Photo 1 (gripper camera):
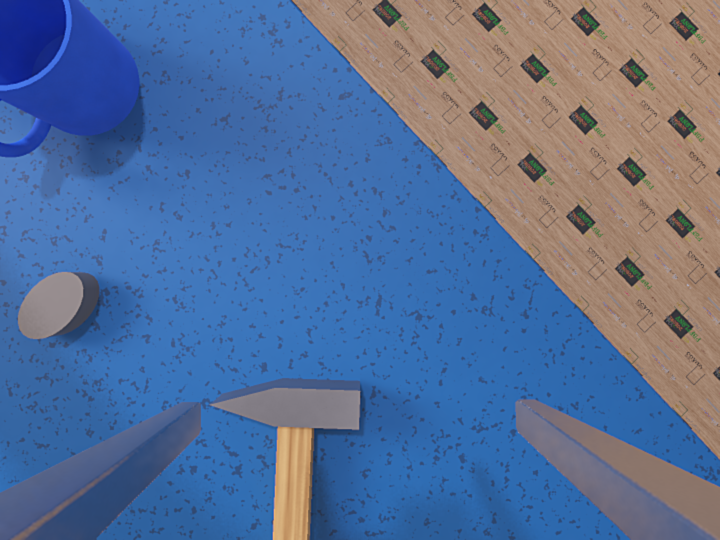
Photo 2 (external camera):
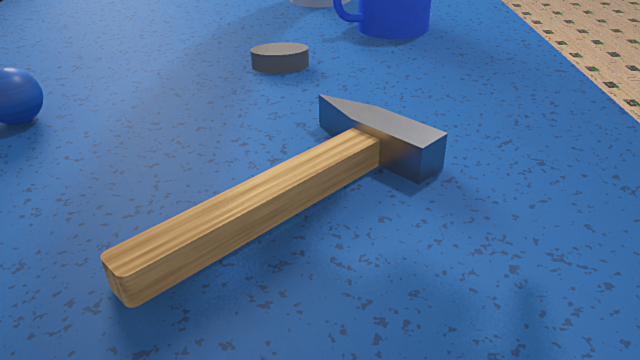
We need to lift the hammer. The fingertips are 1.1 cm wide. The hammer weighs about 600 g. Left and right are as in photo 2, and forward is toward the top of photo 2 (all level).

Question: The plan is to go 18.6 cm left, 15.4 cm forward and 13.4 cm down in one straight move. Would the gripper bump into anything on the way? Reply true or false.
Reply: false
